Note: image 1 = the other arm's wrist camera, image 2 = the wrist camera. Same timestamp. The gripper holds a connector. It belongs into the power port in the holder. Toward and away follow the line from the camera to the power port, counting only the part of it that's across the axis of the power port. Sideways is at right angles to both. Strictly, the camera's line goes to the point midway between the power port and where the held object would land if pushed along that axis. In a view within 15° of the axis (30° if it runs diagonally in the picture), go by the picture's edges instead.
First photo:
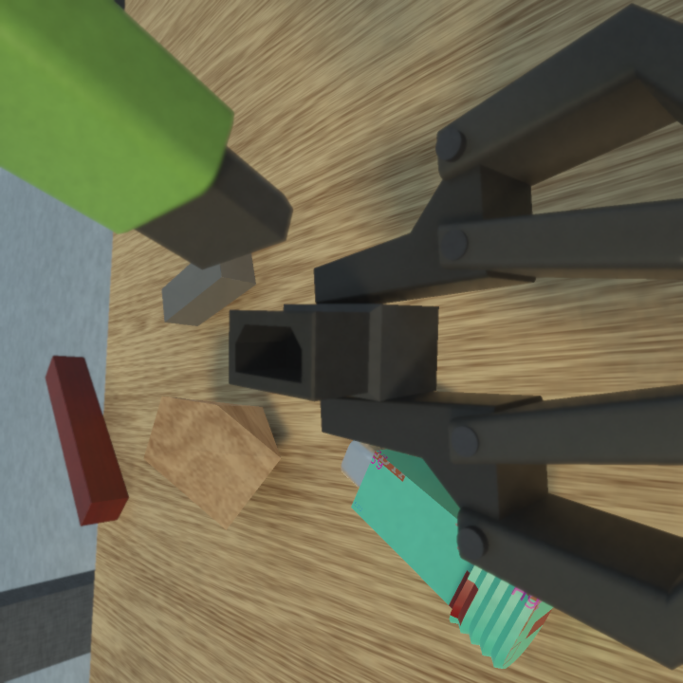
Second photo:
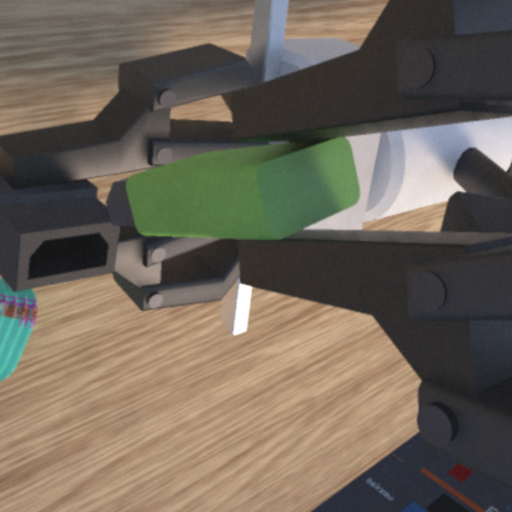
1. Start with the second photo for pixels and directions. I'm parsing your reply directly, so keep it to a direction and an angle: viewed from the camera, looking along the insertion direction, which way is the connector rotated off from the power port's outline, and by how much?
counterclockwise 10°
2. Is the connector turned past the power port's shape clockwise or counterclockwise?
counterclockwise
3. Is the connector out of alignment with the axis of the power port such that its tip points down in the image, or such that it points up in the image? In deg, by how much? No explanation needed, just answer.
Down, 18°
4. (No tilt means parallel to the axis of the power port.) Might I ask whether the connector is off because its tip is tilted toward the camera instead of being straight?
No
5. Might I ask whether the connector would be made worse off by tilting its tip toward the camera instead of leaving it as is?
No
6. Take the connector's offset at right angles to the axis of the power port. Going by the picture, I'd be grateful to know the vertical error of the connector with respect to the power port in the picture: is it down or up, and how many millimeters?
Up, 20 mm
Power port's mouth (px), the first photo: (266, 351)
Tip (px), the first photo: (248, 232)
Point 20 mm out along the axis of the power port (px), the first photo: (155, 357)
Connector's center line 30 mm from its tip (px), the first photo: (25, 72)
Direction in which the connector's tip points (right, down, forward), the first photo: [0.62, 0.38, 0.69]
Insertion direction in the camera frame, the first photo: [0.69, -0.03, 0.72]
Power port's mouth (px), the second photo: (70, 254)
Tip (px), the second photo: (143, 193)
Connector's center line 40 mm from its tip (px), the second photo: (272, 187)
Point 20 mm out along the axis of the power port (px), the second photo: (114, 299)
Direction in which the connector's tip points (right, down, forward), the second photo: [-0.67, 0.03, 0.74]
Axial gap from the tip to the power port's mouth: 11 mm
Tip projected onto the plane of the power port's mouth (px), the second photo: (118, 175)
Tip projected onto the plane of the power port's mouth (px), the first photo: (303, 241)
